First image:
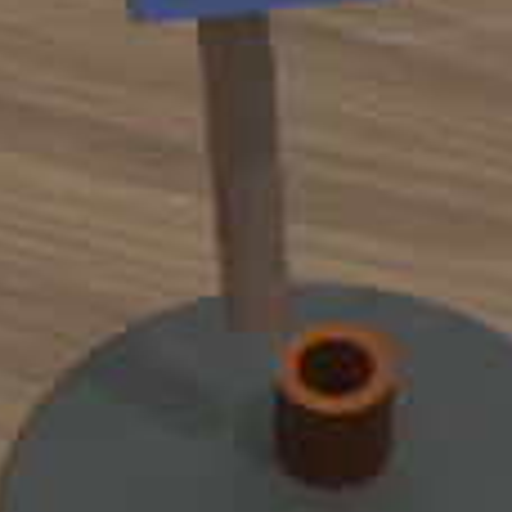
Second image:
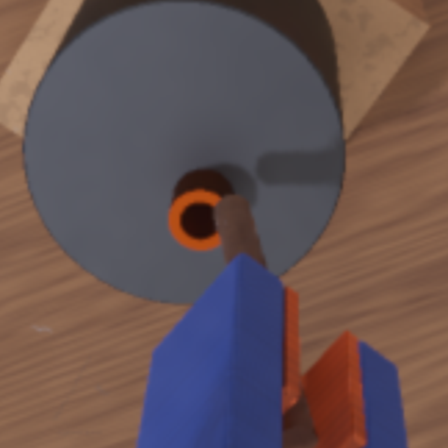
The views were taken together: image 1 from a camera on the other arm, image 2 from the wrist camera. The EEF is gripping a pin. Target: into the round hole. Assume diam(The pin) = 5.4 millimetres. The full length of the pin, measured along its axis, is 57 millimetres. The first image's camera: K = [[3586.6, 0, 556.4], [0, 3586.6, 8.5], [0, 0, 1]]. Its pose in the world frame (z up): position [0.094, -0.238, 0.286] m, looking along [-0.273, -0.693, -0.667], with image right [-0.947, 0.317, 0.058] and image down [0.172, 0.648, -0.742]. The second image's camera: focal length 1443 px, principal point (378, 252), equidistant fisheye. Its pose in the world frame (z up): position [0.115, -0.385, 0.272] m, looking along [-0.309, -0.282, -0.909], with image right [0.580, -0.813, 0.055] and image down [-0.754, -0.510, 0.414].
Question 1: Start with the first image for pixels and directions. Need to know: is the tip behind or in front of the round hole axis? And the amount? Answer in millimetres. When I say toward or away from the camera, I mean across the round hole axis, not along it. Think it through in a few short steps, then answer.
The first image: tip at (258, 321), round hole at (335, 367)
The second image: tip at (232, 211), round hole at (200, 220)
Let g be the gap along the axis, d the offset away from the first image's camera, and s the offset to the right in the first image
s ≈ -6.0 mm
In the first image it looks 3.4 mm out along the axis: 0.67 g + 0.74 d + 0.01 s = 3.4
In the second image it looks 4.3 mm across the axis (right is positive): 0.75 d - 0.66 s = 4.3
Solving: g = 4.7 mm, d = 0.5 mm
Final answer: 0.5 mm behind

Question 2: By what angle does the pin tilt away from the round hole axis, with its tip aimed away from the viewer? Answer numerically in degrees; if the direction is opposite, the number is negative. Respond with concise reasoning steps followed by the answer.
Tip at (258, 321)
20 mm back along its center line: (240, 109)
If it were straight, that would be at (259, 136)
The difference has a component of 29.6 px away from the viewer
At about 9.34 px/mm, that's 29.6 / 9.34 = 3.2 mm
Its back end leans asin(3.2 / 20) = 9° that way, so its tip points toward the viewer
Final answer: -9
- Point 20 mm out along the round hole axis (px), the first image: (339, 186)
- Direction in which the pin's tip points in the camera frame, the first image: [0.02, 0.84, 0.54]
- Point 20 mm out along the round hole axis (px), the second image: (191, 279)
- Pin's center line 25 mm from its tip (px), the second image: (255, 300)
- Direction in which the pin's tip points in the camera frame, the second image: [-0.21, -0.48, 0.85]
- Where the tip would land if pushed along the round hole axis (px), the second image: (233, 199)
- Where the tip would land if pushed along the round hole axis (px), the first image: (258, 361)

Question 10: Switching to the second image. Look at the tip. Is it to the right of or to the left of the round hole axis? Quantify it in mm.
4.4 mm right

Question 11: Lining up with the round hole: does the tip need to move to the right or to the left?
Left
